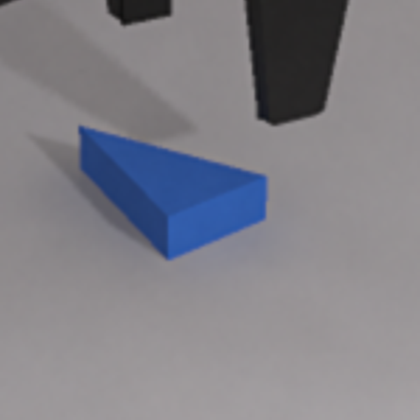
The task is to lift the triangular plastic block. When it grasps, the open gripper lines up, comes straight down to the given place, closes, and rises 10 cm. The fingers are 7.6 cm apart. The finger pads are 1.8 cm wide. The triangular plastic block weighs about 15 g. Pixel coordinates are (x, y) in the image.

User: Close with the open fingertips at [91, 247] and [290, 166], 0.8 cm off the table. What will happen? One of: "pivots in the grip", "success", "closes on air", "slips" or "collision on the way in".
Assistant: success
